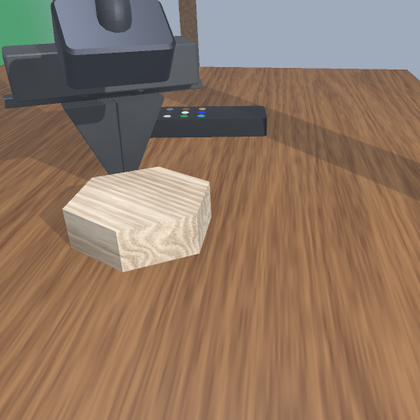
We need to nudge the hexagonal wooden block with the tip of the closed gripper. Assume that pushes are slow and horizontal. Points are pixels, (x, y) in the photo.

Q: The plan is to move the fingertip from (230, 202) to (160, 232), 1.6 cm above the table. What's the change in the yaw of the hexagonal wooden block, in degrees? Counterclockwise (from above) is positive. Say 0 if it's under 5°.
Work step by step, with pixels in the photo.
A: In the photo, it goes mostly left.
The center of mass is at (142, 213).
The push's line passes below the center of mass.
Pushing left, below the center of mass, turns it clockwise.
Answer: -30
